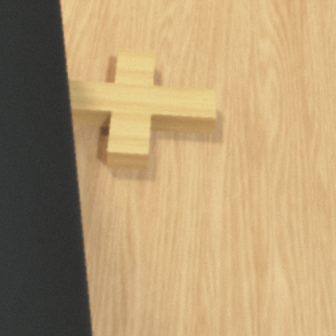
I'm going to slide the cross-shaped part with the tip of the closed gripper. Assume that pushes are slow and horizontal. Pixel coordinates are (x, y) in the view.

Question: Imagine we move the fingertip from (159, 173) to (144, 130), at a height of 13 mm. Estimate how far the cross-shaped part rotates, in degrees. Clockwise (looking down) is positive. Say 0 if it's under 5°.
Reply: 8
